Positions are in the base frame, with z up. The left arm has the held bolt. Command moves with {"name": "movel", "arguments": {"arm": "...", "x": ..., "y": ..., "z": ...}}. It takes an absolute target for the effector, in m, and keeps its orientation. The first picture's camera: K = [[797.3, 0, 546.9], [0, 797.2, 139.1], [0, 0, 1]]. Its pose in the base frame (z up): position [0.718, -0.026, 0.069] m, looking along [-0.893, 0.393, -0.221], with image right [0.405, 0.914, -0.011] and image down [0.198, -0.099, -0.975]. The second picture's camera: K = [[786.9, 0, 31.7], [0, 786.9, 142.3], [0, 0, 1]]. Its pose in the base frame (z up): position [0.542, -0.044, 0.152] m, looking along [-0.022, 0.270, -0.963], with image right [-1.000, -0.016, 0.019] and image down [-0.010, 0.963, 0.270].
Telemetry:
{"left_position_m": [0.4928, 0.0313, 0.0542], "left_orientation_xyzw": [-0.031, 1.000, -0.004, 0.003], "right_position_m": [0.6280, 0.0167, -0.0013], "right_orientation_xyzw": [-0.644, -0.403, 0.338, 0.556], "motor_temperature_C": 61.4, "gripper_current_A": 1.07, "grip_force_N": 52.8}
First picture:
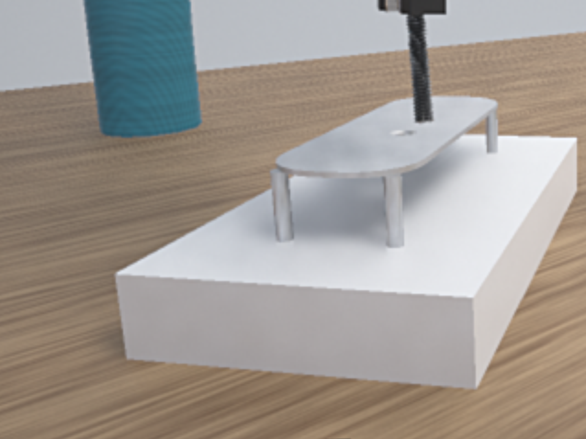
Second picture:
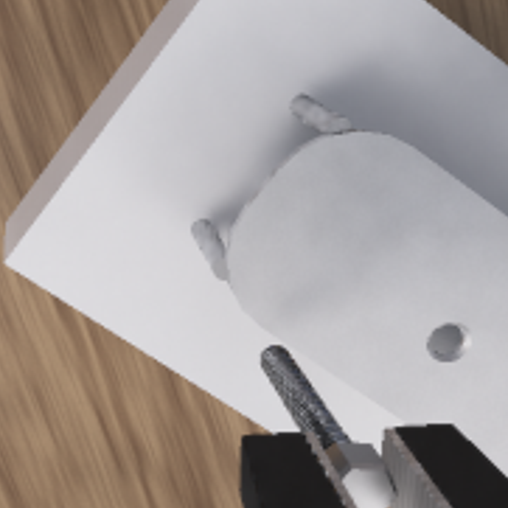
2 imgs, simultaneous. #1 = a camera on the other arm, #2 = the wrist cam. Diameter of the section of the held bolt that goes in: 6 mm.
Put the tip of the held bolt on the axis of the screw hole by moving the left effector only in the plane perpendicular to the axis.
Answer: {"name": "movel", "arguments": {"arm": "left", "x": 0.4530, "y": 0.0344, "z": 0.0542}}

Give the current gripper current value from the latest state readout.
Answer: 1.07 A

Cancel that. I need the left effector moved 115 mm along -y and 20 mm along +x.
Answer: {"name": "movel", "arguments": {"arm": "left", "x": 0.5128, "y": -0.0837, "z": 0.0542}}
